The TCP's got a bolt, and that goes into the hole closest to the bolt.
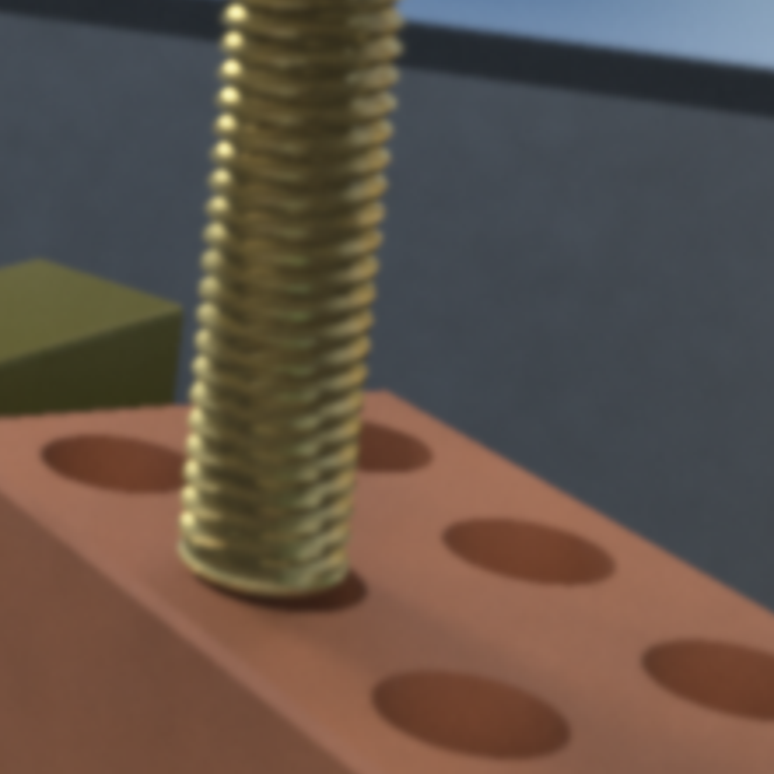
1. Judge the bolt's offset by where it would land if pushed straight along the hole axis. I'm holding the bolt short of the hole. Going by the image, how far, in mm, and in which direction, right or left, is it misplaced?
1.6 mm, left

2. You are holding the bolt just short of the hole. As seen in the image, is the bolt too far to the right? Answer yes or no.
No

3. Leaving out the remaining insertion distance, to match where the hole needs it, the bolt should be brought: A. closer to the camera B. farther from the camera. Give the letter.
A

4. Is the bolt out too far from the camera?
Yes

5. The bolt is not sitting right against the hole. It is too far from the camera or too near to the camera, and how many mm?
Too far from the camera, by 1.4 mm.

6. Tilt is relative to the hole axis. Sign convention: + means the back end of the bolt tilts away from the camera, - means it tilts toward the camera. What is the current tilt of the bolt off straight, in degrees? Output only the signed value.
-2.2

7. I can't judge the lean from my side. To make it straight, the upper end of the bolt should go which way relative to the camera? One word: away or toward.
away

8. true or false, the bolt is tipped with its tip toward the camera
false
